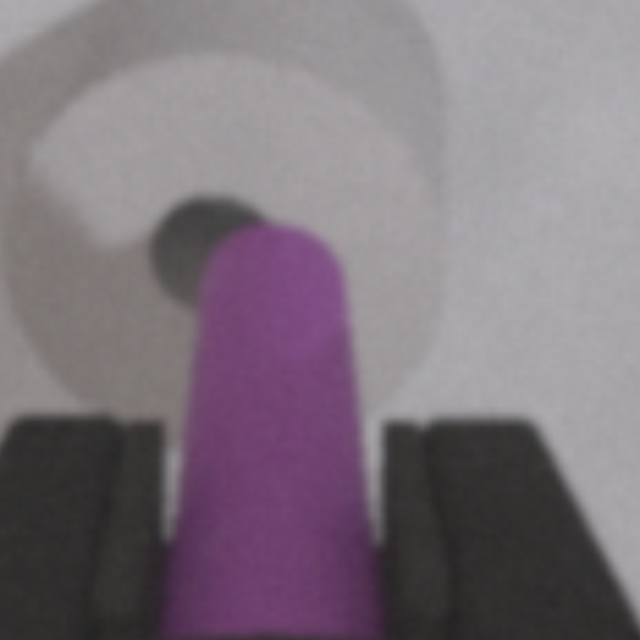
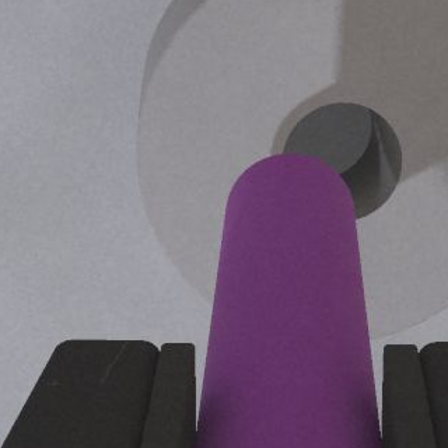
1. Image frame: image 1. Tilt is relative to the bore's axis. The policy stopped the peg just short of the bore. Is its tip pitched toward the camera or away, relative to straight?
Its tip is pitched away from the camera.
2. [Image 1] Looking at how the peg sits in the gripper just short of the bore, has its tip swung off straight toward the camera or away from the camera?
Its tip has swung 8.3° away from the camera.
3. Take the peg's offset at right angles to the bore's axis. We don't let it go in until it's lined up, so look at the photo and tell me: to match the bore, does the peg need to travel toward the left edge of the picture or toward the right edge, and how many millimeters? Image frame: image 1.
Toward the left edge, 6 mm
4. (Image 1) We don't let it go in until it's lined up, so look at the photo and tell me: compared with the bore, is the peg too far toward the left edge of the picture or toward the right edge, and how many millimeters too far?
Toward the right edge, 6 mm
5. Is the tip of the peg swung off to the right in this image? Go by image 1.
No.
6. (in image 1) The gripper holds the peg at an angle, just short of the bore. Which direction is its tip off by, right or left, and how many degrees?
Left, 3.5 degrees
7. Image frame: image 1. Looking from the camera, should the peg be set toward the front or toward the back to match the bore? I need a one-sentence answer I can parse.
It should be set toward the back.
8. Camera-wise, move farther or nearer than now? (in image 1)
Farther
